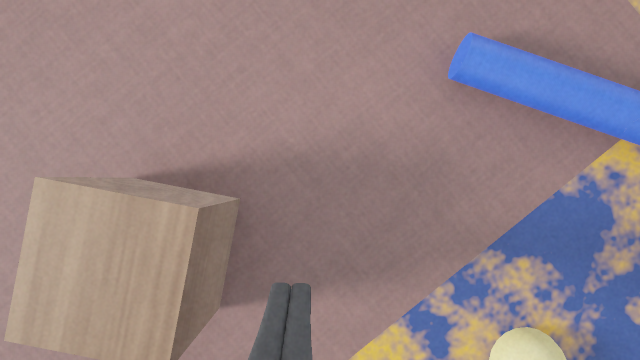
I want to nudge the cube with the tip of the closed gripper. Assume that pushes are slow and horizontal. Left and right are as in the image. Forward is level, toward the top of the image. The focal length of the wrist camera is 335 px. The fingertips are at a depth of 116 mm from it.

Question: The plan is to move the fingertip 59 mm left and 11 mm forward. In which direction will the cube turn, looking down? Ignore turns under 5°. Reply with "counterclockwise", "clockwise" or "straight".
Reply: straight

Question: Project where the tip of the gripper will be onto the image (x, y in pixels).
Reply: (123, 265)

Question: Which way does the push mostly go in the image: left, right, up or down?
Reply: left
